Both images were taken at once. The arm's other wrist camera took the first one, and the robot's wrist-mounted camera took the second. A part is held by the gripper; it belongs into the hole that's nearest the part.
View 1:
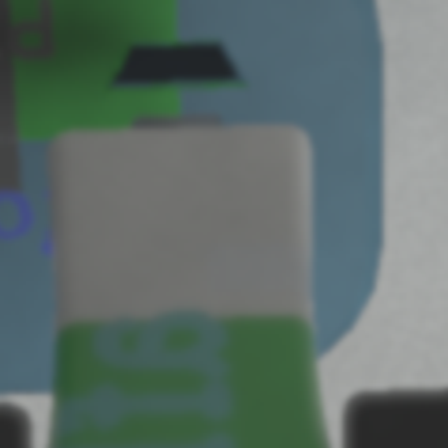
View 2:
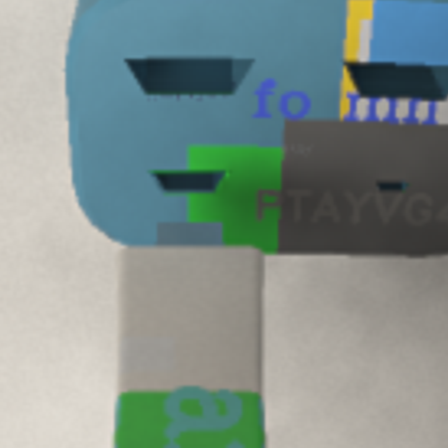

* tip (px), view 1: [177, 128]
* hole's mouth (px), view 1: [175, 65]
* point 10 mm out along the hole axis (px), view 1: [177, 125]
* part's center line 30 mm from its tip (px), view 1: [185, 357]
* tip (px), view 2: [189, 228]
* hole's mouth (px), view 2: [189, 182]
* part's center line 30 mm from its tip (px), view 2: [189, 400]
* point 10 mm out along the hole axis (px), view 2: [189, 226]
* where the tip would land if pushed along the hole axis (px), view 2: [189, 182]
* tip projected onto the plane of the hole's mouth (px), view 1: [175, 65]
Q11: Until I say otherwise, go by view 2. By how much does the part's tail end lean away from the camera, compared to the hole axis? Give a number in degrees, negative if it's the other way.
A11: 0
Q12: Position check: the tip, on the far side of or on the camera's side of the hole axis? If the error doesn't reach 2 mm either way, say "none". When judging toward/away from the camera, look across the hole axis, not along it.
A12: none
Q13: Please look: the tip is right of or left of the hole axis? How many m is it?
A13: 0.0000 m
